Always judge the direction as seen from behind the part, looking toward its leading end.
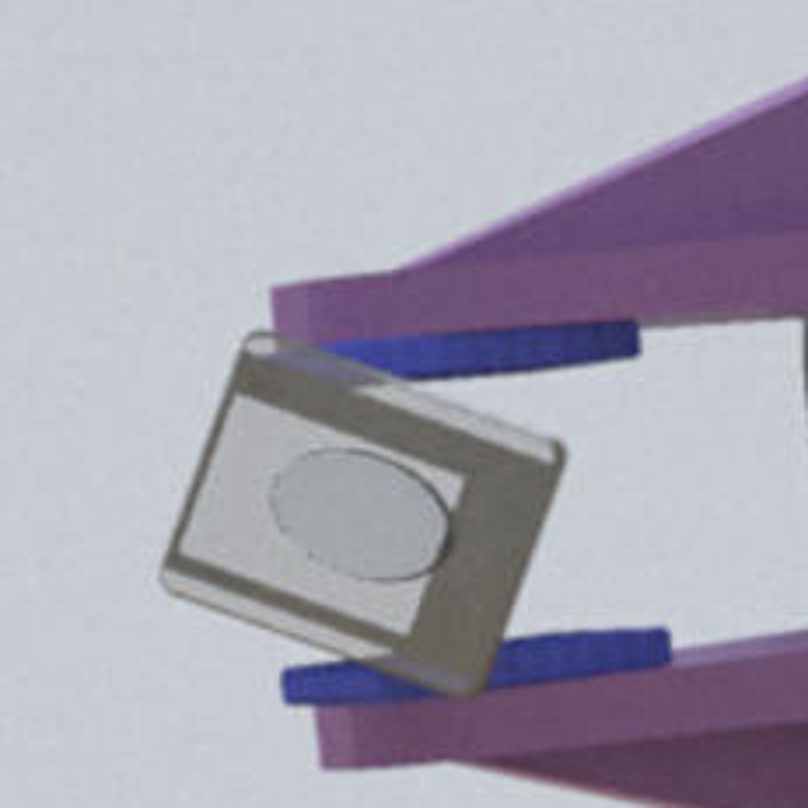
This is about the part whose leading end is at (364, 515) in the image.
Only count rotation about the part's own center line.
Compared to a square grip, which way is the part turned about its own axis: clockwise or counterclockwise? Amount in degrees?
Counterclockwise, 26°
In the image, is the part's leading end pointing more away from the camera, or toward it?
Toward
